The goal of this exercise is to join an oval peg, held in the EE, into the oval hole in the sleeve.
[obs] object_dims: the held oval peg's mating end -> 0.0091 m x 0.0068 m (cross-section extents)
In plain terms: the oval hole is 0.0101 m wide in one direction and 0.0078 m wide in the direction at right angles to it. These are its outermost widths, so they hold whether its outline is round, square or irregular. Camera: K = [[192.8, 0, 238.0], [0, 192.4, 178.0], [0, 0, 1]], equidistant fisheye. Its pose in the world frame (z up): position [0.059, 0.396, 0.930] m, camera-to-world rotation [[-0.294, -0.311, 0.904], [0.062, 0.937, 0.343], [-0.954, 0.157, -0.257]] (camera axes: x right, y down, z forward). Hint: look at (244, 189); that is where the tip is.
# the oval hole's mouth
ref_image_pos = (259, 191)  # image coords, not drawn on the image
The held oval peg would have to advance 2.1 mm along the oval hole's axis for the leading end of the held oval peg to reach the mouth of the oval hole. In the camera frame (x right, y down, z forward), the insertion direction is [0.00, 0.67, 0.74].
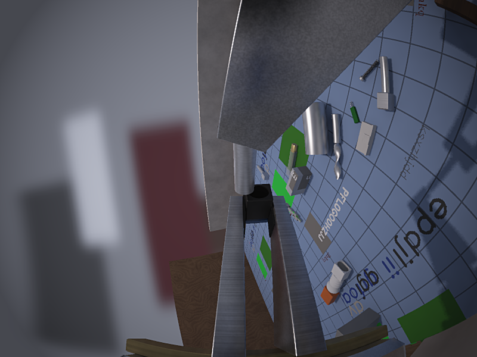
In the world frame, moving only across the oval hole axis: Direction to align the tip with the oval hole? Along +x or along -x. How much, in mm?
1.8 mm -x

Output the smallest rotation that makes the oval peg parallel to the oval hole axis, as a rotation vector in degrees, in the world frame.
[0, 0, 0]

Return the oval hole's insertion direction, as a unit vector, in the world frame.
[0.47, 0.88, -0.08]

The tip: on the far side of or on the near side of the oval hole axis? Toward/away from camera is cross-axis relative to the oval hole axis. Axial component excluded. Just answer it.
Near side

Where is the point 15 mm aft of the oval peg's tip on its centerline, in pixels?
(244, 167)

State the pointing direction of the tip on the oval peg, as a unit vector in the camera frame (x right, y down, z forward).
[0.01, 0.67, 0.74]

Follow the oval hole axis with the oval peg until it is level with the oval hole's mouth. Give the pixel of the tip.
(244, 192)
